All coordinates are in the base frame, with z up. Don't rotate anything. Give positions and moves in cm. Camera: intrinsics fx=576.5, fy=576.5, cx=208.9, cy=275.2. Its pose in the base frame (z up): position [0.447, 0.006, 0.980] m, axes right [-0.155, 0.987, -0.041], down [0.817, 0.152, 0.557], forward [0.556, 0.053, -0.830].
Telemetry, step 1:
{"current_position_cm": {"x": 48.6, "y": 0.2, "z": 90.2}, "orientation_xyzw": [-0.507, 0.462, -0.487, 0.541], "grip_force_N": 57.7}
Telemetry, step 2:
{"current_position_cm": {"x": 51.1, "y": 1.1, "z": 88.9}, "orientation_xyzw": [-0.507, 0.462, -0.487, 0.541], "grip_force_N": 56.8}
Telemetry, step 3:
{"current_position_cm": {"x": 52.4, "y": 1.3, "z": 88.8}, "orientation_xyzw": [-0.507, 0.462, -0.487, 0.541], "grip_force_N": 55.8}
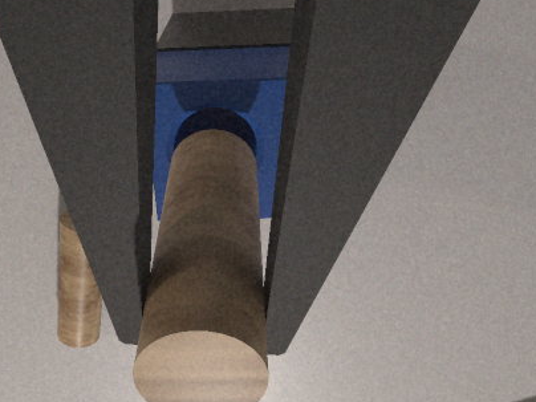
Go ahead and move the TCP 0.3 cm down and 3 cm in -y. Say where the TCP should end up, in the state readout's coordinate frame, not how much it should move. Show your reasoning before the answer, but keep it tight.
Now at {"x": 52.4, "y": 1.3, "z": 88.8}
Move by {"x": 0.0, "y": -3.0, "z": -0.3}
x: 52.4 + 0.0 = 52.4
y: 1.3 - 3.0 = -1.7
z: 88.8 - 0.3 = 88.5
Final answer: {"x": 52.4, "y": -1.7, "z": 88.5}
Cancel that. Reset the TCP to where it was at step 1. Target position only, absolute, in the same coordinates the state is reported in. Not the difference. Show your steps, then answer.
Now at {"x": 52.4, "y": 1.3, "z": 88.8}
Move by {"x": -3.8, "y": -1.1, "z": 1.4}
x: 52.4 - 3.8 = 48.6
y: 1.3 - 1.1 = 0.2
z: 88.8 + 1.4 = 90.2
Final answer: {"x": 48.6, "y": 0.2, "z": 90.2}
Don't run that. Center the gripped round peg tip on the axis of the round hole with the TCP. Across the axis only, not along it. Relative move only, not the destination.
{"x": 0.0, "y": 0.0, "z": 0.0}
